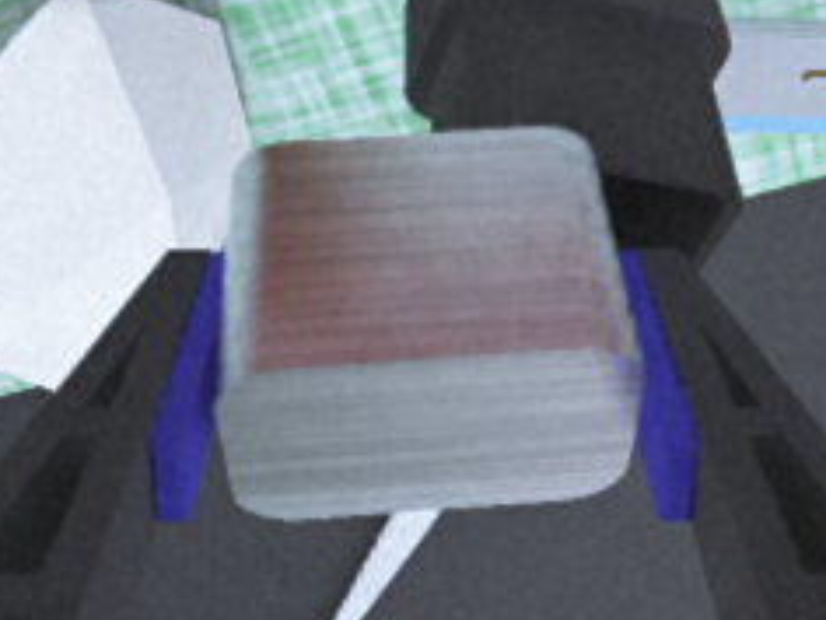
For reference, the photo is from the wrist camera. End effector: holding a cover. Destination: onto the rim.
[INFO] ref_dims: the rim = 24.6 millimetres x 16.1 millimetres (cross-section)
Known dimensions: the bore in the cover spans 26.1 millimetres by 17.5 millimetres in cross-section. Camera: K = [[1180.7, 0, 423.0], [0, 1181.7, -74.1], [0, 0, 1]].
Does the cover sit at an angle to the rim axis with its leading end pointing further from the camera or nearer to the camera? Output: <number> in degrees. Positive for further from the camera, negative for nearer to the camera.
-1

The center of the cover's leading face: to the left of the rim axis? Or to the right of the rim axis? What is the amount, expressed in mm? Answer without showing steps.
left, 14.7 mm

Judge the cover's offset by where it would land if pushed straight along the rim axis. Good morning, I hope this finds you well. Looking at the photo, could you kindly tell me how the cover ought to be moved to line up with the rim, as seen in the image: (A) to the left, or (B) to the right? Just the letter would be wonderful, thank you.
B

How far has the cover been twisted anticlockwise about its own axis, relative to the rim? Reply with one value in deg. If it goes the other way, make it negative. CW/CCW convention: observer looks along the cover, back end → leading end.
+16

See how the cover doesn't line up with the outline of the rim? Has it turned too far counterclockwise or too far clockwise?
counterclockwise

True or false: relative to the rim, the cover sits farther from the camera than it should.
False

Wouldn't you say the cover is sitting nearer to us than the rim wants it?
Yes

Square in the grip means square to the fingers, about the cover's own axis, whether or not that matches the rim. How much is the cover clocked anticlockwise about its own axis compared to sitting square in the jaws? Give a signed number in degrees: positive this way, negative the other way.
0

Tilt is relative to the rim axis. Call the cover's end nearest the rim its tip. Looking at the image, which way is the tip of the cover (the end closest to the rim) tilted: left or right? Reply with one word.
left

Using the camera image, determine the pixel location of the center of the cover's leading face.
x=414, y=215

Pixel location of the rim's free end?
x=585, y=226

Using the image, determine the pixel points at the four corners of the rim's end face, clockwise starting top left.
x=478, y=140, x=754, y=193, x=679, y=301, x=425, y=257

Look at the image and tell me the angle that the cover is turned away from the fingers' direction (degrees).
24°

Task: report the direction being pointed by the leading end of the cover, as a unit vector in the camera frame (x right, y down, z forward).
[-0.07, -0.62, 0.78]

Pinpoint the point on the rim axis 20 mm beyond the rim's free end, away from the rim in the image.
x=614, y=445

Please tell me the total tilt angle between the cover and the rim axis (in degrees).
4°
